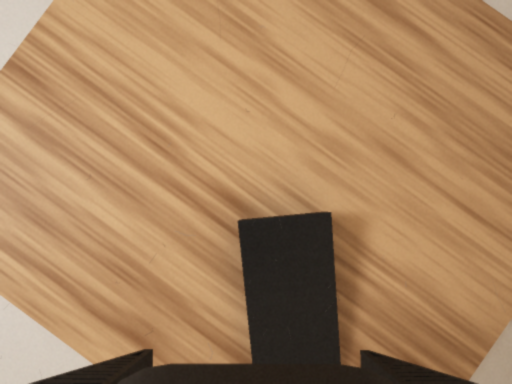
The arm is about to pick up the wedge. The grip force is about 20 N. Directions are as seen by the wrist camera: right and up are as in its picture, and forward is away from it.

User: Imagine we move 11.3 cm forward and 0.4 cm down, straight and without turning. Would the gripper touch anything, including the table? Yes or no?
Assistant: Yes
